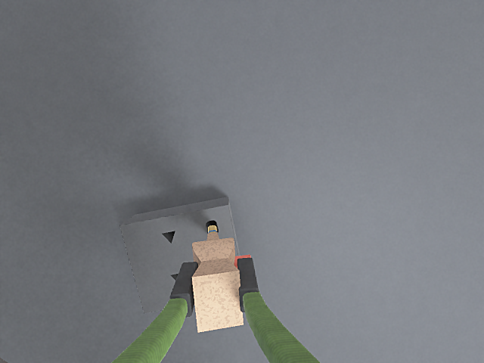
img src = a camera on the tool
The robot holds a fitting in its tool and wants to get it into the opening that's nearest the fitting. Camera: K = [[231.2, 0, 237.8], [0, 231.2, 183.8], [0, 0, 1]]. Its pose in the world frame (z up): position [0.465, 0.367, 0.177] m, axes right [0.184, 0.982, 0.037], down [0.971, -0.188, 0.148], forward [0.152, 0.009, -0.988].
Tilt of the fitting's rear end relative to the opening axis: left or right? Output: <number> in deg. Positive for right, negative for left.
5

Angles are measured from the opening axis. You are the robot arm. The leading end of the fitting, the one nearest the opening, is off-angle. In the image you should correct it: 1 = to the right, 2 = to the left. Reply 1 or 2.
1

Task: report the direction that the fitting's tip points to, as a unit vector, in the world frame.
[0.00, -0.10, -0.99]
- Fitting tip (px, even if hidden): (212, 230)

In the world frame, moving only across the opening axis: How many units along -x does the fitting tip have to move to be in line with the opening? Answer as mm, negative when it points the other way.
2
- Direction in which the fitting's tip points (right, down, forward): [-0.14, -0.13, 0.98]

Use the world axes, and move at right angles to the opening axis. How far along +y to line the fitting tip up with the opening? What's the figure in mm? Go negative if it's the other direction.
0
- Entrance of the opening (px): (212, 227)

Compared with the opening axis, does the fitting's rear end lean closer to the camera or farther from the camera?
Closer

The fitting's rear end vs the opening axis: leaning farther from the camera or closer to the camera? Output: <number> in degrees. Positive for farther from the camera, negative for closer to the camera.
-2
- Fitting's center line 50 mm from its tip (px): (215, 265)
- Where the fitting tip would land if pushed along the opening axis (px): (212, 230)

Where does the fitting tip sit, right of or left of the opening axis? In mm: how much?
Right, 1 mm

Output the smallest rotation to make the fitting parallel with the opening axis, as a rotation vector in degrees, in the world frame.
[6, 0, 0]
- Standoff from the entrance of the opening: 1 mm
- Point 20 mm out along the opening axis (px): (209, 239)
